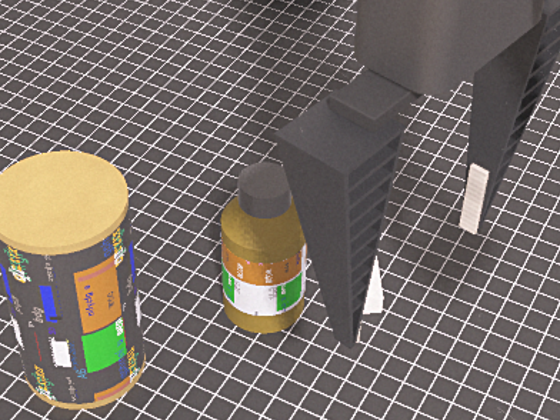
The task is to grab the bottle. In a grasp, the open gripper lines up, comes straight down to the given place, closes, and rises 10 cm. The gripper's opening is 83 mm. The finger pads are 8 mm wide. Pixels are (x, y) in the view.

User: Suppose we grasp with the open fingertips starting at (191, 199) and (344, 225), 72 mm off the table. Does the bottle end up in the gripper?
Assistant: Yes.
